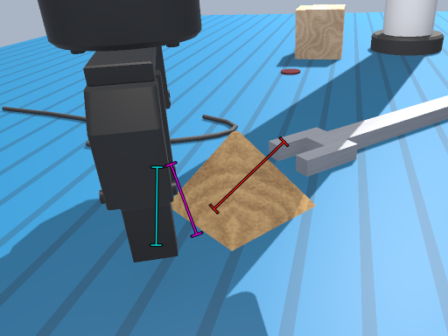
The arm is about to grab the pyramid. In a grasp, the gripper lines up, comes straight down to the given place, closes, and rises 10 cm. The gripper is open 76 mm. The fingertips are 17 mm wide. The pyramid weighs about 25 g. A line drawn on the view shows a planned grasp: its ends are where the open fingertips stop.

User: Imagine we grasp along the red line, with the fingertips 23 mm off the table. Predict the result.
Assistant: It slips out of the fingers as they lift.
